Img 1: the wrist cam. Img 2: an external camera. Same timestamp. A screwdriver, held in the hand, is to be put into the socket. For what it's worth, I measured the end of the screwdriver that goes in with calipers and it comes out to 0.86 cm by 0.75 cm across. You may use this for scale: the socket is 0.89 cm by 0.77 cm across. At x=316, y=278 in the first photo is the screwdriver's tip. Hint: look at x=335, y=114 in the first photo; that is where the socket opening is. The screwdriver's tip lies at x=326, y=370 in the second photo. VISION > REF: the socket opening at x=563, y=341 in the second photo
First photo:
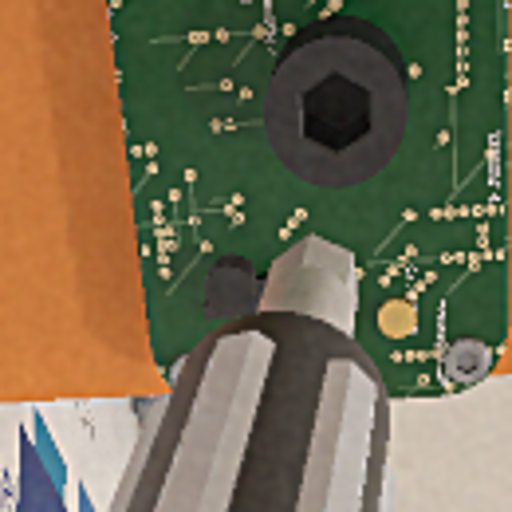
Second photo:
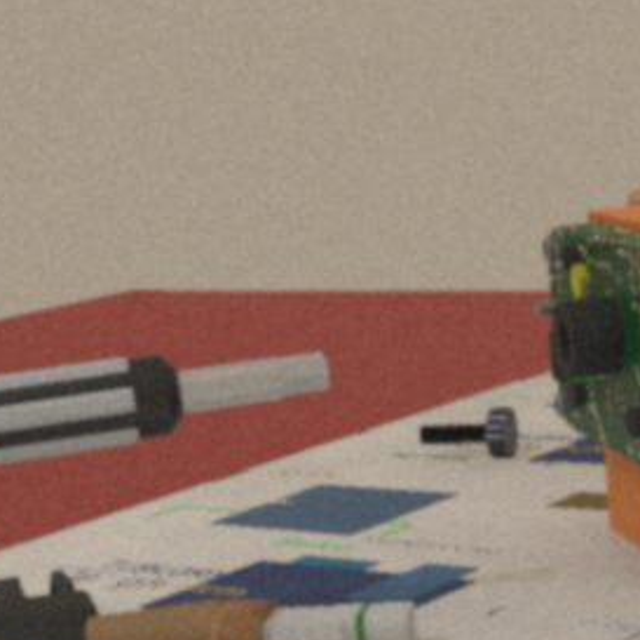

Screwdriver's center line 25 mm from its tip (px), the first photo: x=290, y=376
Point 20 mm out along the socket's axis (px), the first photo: x=327, y=164
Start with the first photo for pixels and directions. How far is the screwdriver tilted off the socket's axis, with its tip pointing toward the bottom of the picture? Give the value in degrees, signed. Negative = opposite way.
1
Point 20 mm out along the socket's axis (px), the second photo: x=473, y=352
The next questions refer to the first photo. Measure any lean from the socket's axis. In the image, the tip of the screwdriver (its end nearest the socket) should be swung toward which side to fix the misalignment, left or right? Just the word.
left
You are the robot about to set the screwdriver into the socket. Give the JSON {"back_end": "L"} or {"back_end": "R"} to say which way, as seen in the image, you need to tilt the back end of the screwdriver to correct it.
{"back_end": "R"}
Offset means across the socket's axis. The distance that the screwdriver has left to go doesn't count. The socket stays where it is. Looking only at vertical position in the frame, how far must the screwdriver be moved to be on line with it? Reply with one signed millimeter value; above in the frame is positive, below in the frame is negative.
+1.3 mm
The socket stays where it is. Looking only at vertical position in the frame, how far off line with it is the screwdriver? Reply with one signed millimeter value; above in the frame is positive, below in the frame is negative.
-1.3 mm
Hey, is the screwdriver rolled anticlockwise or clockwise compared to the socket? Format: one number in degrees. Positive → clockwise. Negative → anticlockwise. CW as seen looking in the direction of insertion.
-2
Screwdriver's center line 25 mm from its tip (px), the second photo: x=208, y=388
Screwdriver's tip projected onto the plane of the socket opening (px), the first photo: x=338, y=126
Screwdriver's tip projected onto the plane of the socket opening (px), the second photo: x=565, y=340
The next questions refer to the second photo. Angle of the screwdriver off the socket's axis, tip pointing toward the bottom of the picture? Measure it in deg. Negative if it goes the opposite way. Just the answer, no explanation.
-1
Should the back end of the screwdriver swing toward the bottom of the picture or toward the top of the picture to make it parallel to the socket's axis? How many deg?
1° up
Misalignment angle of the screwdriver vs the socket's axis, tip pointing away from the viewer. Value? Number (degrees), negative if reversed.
-2
